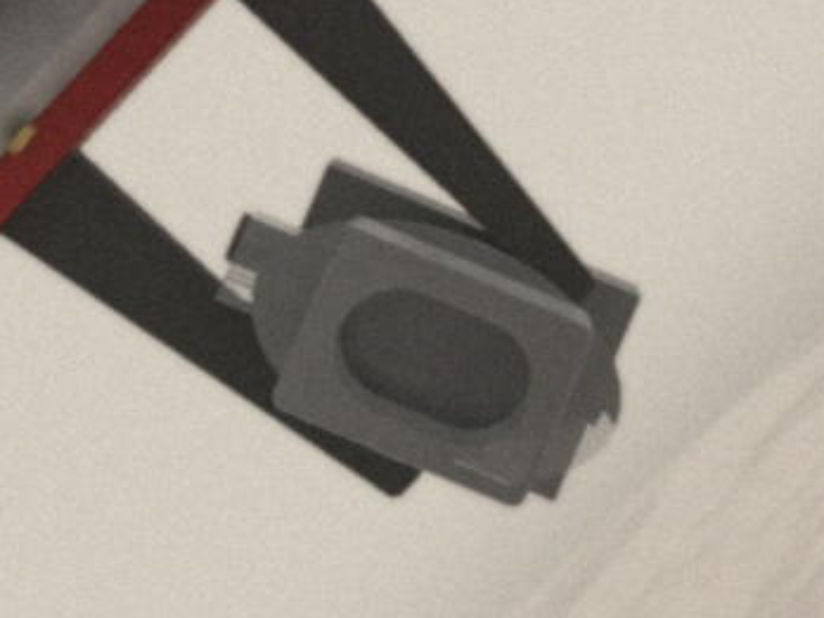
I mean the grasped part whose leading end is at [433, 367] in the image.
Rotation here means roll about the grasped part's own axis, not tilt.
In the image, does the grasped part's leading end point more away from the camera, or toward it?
Toward

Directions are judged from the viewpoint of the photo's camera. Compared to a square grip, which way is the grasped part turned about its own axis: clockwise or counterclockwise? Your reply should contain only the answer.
Counterclockwise

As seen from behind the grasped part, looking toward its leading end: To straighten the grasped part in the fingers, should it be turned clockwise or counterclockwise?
Counterclockwise

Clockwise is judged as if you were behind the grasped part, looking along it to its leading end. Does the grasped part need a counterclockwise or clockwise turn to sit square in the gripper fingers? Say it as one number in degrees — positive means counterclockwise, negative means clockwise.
20

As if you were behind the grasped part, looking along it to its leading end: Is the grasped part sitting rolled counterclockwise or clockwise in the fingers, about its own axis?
Clockwise
